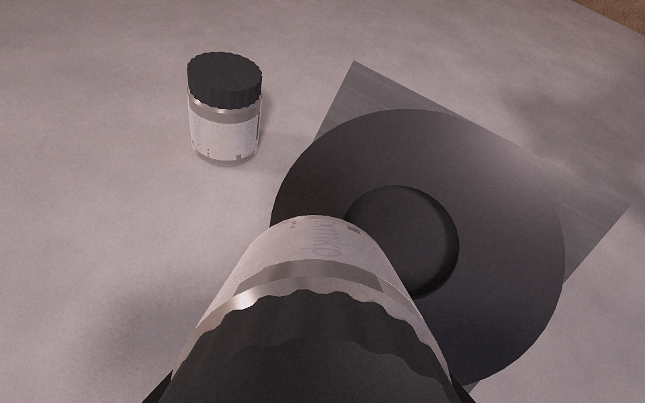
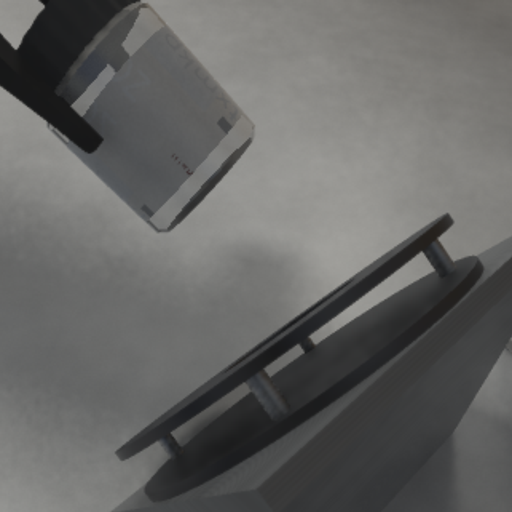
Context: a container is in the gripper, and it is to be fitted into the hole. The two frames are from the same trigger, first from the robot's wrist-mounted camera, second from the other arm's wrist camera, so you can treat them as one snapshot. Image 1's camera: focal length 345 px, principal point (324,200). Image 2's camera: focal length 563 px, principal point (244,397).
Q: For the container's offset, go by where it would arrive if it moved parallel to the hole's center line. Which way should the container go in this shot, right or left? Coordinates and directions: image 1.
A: It should go right.
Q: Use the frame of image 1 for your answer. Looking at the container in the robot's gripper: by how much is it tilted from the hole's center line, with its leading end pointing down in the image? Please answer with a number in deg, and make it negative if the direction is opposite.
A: -1
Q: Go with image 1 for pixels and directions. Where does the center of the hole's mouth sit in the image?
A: (395,244)
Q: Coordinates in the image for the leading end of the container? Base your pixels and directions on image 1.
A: (314,290)
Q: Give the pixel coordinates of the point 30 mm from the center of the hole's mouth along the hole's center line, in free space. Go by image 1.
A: (382,269)
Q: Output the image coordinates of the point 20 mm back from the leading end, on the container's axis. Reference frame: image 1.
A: (313,328)
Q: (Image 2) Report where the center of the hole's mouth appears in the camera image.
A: (286,327)
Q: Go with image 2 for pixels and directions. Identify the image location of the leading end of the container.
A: (209,184)
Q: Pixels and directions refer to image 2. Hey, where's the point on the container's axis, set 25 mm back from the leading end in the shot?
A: (148,121)
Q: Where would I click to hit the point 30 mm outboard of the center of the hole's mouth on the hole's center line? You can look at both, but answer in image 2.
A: (227,242)
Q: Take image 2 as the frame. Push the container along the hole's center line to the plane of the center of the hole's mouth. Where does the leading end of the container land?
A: (300,315)
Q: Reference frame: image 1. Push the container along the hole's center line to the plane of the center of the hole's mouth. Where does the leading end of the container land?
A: (357,243)
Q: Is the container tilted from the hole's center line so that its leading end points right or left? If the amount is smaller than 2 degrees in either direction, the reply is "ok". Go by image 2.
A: Right
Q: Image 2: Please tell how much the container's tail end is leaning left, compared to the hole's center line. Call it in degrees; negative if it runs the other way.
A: 9
